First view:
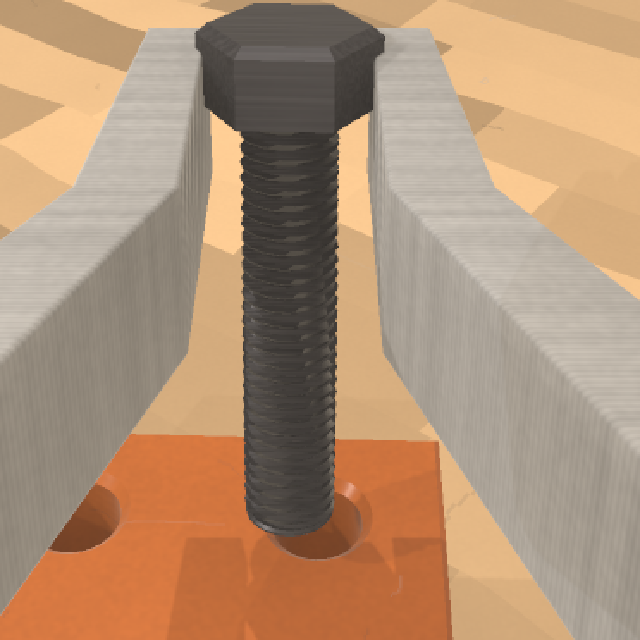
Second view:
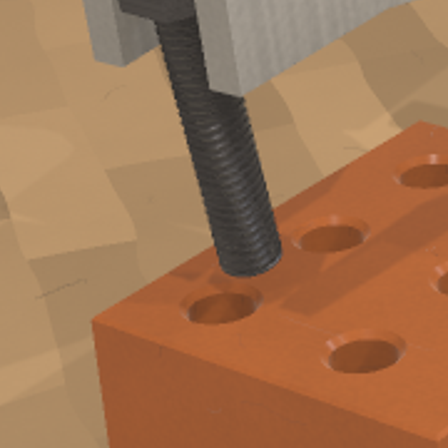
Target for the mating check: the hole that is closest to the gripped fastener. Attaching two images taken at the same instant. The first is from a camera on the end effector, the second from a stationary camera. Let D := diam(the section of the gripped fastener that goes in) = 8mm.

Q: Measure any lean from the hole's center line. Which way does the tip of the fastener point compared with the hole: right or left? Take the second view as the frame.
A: Right
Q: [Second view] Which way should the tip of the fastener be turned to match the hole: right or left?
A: Left
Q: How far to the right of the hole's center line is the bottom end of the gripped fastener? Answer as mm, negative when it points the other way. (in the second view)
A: 4
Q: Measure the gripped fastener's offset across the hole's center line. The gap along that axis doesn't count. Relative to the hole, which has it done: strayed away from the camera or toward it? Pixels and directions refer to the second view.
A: away
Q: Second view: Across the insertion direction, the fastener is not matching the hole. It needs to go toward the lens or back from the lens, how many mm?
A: Toward the lens, 1 mm.
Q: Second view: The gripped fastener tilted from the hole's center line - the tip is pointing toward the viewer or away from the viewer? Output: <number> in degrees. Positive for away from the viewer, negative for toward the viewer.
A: 7
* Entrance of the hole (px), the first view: [317, 516]
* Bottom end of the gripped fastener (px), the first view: [289, 509]
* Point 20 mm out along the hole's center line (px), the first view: [318, 350]
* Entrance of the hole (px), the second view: [221, 303]
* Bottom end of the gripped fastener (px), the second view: [251, 259]
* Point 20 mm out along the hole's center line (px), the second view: [203, 156]
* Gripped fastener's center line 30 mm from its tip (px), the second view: [197, 52]
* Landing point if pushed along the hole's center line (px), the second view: [255, 294]
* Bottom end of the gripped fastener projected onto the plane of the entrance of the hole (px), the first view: [290, 547]
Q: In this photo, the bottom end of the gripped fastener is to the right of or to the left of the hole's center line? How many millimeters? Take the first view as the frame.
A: Left, 2 mm
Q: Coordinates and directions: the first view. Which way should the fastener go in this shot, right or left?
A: It should go right.
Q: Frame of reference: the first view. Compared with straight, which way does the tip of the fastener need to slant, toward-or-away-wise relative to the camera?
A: Away from the camera
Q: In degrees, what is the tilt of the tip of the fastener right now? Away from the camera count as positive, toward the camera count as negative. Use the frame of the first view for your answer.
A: -10°
